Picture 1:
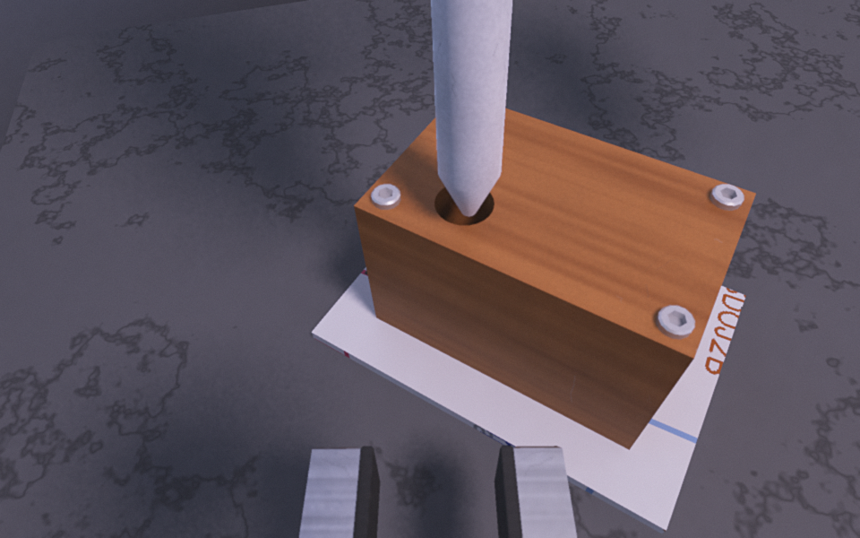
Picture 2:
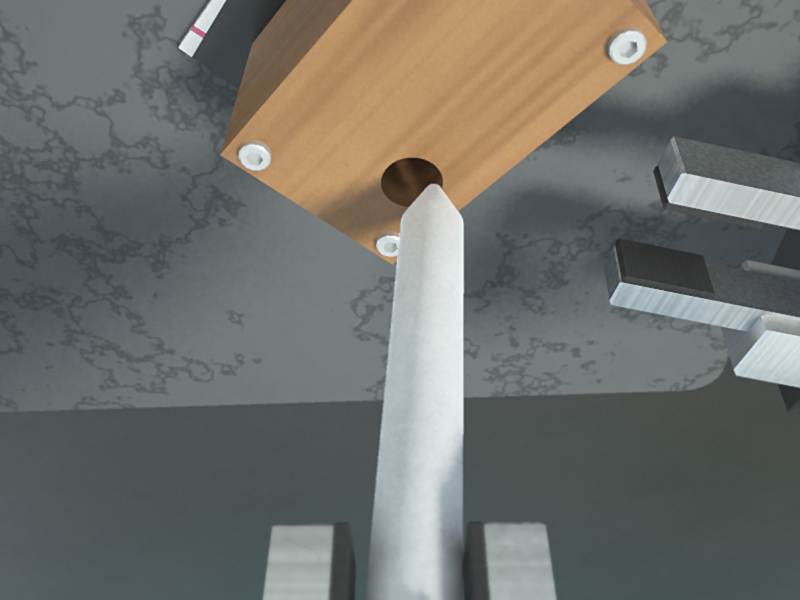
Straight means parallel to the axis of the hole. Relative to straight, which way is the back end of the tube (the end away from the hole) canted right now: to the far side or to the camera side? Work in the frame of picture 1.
Far side
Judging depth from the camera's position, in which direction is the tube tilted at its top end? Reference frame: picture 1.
Away from the camera's position
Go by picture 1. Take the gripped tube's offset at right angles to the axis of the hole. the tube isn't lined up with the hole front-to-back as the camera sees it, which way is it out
forward, toward the camera
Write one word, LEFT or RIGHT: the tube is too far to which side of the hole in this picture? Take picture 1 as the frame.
RIGHT
